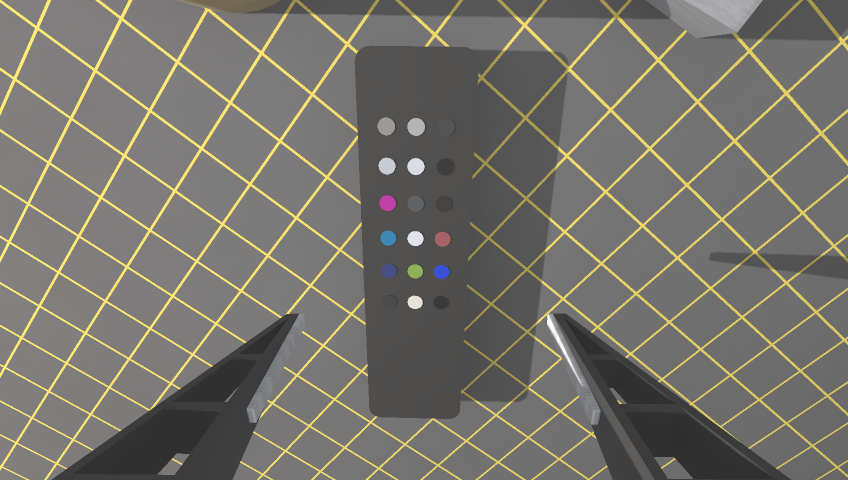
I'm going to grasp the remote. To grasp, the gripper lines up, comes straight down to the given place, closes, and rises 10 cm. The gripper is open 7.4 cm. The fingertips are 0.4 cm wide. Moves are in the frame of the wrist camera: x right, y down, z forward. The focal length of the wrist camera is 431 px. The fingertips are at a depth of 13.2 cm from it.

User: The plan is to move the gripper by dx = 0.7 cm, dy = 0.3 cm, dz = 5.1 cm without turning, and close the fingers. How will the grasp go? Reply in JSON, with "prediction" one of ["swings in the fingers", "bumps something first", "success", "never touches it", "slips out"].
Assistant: {"prediction": "never touches it"}
